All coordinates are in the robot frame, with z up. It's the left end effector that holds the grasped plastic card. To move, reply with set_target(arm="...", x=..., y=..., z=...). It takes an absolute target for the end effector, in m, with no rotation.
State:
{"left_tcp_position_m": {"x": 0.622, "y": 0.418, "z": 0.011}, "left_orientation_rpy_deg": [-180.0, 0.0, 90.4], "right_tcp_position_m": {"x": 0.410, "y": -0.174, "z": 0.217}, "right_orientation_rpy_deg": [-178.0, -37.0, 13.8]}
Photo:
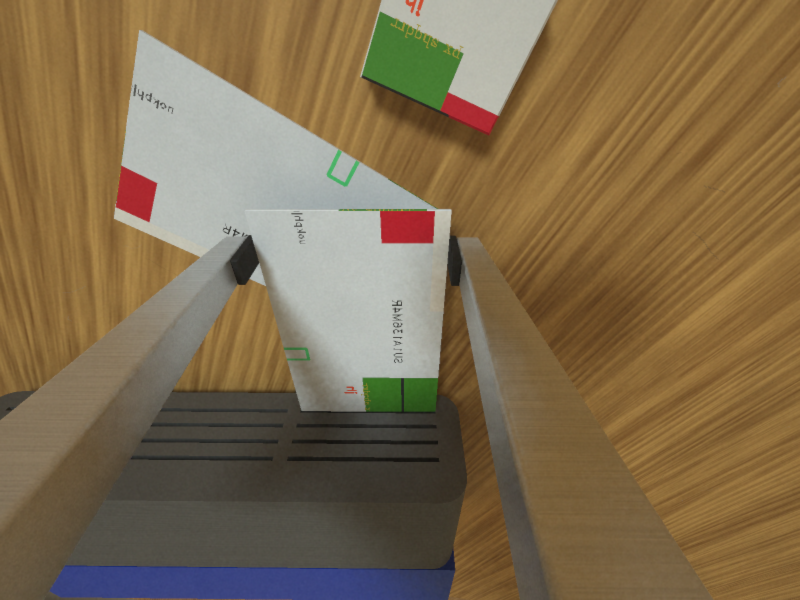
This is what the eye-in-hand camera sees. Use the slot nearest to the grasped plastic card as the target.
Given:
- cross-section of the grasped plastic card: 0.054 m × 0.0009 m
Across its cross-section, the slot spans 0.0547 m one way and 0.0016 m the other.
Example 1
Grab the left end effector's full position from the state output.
{"x": 0.622, "y": 0.418, "z": 0.011}
